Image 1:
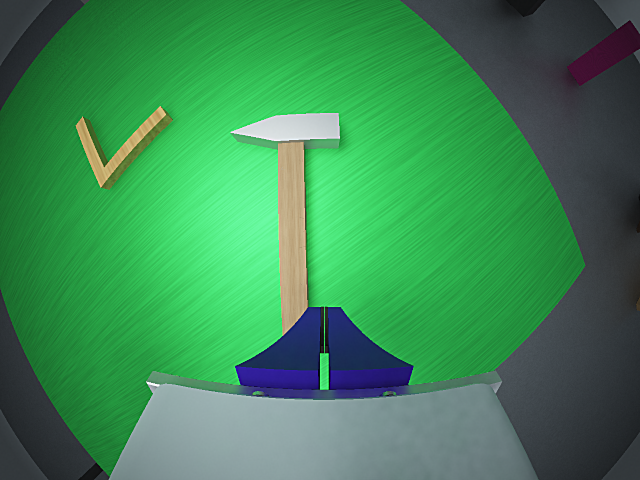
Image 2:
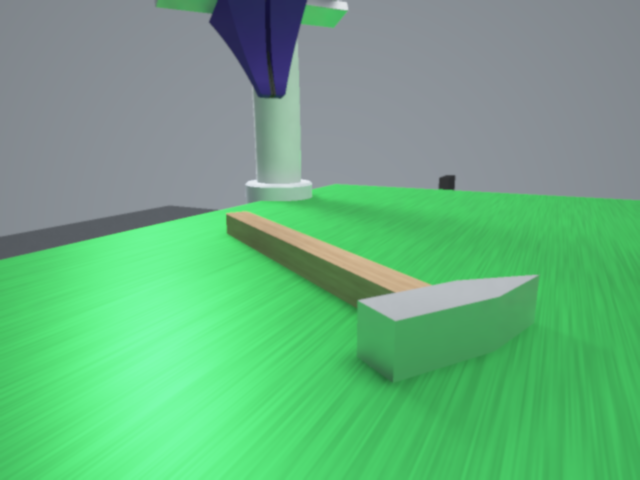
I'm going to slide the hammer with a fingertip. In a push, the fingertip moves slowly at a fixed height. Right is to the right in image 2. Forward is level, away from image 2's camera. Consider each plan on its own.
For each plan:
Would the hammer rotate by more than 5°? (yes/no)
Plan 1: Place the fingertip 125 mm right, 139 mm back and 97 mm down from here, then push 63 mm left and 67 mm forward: no
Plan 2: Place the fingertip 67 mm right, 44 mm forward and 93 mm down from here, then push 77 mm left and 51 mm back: yes
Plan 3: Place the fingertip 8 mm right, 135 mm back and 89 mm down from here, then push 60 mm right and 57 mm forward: no
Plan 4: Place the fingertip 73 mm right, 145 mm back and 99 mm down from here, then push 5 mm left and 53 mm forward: no
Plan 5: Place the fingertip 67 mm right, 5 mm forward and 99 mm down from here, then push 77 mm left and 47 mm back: yes
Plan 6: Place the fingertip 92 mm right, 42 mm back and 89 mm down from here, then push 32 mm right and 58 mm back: yes
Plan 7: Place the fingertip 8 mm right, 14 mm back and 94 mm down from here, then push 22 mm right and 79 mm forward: yes
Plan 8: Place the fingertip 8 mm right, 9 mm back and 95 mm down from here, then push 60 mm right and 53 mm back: yes
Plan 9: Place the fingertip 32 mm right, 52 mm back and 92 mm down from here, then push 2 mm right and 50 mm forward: yes
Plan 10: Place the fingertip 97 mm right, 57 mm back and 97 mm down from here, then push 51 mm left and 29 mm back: yes
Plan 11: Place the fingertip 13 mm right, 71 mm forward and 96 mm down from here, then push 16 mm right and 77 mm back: yes
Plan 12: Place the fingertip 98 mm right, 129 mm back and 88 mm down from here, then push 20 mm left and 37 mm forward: no
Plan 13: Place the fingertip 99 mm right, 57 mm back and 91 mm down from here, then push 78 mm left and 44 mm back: yes
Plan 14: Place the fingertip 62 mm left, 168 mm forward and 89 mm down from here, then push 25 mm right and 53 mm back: no
